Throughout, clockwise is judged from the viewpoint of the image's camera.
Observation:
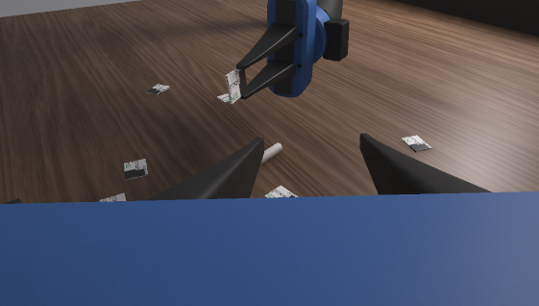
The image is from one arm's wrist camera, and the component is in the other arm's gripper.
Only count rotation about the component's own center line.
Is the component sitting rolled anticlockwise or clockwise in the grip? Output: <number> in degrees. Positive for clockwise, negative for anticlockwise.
-8
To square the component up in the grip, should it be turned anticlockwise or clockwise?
Clockwise
